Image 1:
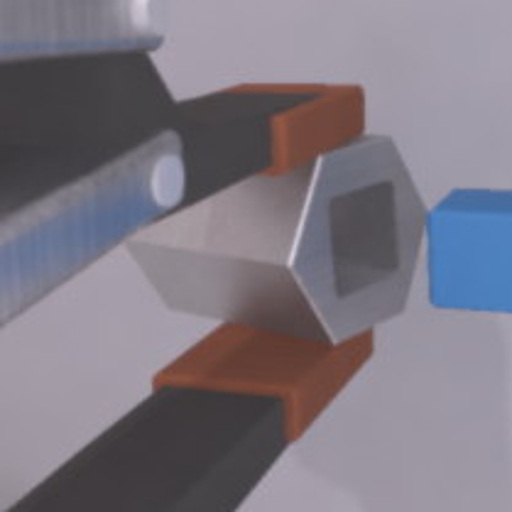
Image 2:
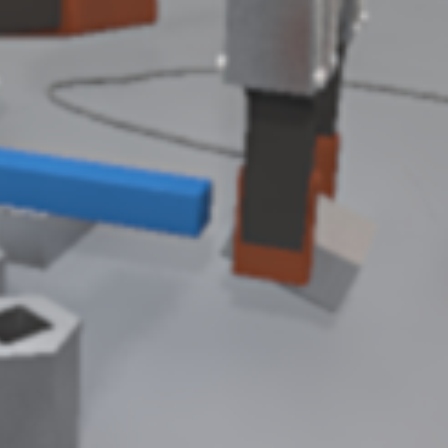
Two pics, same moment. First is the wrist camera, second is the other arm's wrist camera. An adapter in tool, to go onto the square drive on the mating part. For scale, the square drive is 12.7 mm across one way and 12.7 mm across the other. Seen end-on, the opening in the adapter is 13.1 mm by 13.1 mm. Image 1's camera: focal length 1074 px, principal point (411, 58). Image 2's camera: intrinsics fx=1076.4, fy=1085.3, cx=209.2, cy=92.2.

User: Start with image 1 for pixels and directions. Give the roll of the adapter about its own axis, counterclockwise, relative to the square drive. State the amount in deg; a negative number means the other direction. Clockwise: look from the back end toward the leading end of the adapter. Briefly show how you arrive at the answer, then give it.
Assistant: Across its leading end, its midline runs from (358, 144) to (372, 328)
Matched to the square drive, that would run from (358, 144) to (372, 328)
So it's rolled about 0°
Answer: 0
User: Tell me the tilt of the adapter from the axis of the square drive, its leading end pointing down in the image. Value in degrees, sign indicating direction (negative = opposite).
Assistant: +3
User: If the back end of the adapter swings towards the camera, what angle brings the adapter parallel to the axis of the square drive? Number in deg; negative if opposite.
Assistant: +21
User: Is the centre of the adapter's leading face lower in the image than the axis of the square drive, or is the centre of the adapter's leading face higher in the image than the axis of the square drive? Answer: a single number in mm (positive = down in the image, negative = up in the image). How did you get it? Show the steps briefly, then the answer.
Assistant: Leading end at (365, 237), square drive at (439, 245)
Gap along the axis ≈ 9.6 mm
Pushed straight on, it lands at (436, 241)
Its miss has a component of 4.4 px up in the image
Scale that way ≈ 7.89 px/mm
Offset = 4.4 / 7.89 = 0.6 mm
Answer: -0.6
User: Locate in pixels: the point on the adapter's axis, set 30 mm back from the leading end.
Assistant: (211, 217)
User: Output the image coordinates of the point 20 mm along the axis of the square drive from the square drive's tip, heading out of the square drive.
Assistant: (296, 237)
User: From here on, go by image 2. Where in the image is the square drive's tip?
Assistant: (206, 209)
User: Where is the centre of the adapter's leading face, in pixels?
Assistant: (241, 211)
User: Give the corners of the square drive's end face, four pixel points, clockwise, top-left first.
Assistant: (213, 182), (211, 220), (199, 236), (202, 196)
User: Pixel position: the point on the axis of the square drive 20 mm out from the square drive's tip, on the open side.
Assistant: (280, 220)
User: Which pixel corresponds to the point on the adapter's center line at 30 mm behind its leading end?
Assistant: (344, 263)
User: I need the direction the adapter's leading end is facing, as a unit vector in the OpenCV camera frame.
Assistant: [-0.89, -0.44, 0.09]
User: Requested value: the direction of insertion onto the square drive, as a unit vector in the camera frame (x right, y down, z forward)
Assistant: [-0.96, -0.12, 0.25]
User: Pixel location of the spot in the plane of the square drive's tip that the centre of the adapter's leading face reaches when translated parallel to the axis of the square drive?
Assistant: (206, 205)
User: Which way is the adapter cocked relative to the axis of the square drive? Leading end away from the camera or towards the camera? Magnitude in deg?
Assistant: Towards, 11°
